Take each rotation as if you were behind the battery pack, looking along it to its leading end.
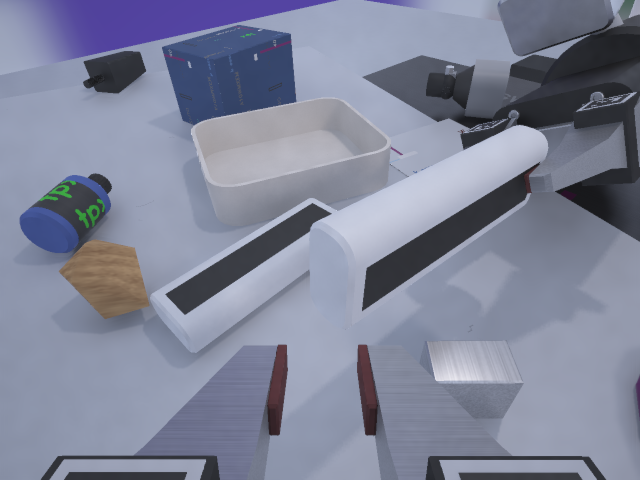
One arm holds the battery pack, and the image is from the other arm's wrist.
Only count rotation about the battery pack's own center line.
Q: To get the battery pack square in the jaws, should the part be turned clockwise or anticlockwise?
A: clockwise
